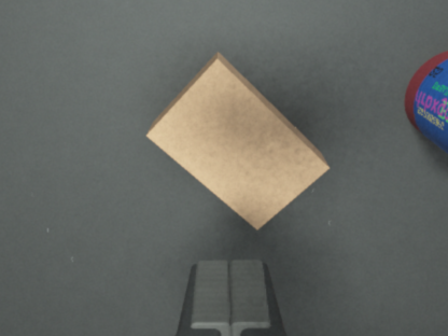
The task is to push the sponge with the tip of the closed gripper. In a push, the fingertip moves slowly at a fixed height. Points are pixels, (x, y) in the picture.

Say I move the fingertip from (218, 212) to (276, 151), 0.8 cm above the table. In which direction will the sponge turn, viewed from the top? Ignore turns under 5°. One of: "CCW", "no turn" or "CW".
CCW
